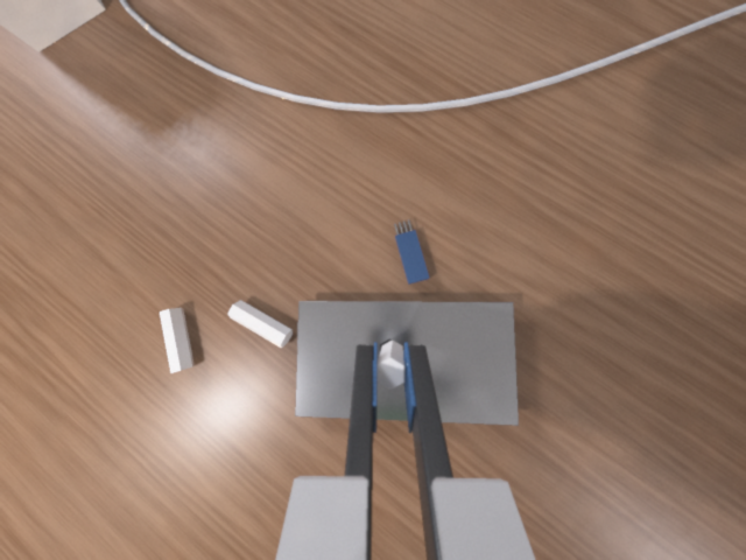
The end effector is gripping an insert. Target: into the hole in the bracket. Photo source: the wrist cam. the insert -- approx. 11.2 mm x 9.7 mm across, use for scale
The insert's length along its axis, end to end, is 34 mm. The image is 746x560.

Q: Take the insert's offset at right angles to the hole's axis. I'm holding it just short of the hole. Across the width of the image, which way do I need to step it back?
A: To the left.
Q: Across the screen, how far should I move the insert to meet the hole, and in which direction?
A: 1.4 mm to the left
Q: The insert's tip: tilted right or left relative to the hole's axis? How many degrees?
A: right, 2°
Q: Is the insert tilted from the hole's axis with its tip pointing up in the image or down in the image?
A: up
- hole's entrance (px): (389, 350)
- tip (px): (392, 351)
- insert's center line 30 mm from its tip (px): (390, 370)
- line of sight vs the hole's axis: 10°
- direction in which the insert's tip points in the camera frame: [0.10, 0.05, 0.99]
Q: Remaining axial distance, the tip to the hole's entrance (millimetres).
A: Unclear when looking along the axis: probably 0 to 9 mm. A look from the side would settle it.
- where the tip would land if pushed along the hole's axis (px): (392, 350)
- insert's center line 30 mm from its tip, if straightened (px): (392, 366)
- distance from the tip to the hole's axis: 1.4 mm
